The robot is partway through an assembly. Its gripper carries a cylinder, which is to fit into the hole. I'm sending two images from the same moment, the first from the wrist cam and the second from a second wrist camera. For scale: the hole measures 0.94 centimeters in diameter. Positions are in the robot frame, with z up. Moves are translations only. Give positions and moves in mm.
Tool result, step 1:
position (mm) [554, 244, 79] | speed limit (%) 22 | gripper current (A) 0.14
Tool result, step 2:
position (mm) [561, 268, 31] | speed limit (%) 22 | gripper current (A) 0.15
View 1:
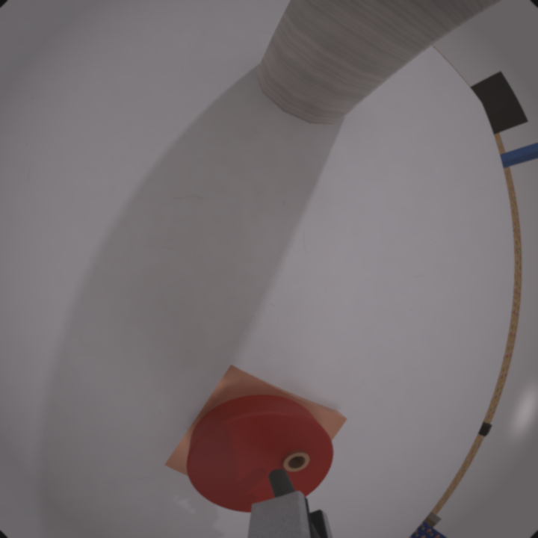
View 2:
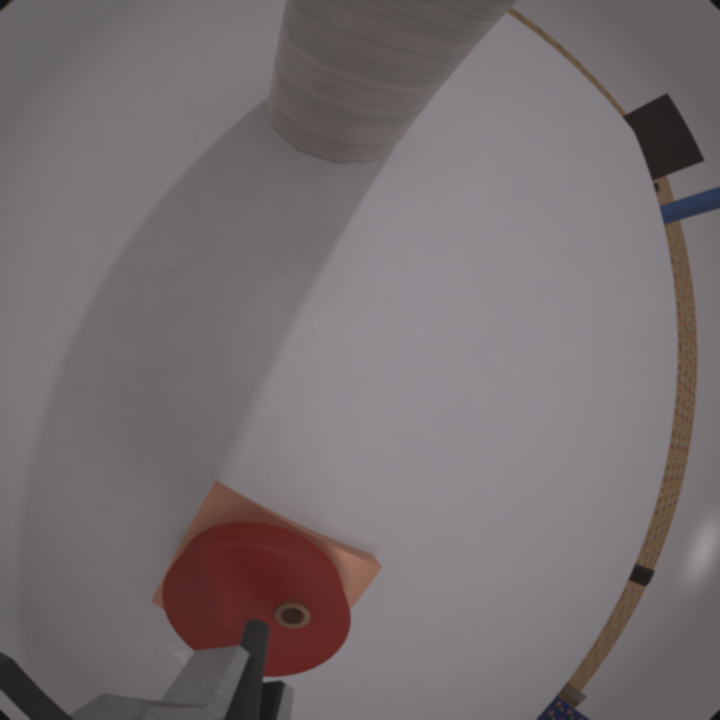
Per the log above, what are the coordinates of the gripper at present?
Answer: [561, 268, 31]

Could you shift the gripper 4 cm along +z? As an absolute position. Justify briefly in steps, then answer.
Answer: Now at [561, 268, 31]
Move by [0, 0, 40]
x: 561 + 0 = 561
y: 268 + 0 = 268
z: 31 + 40 = 71
Final answer: [561, 268, 71]
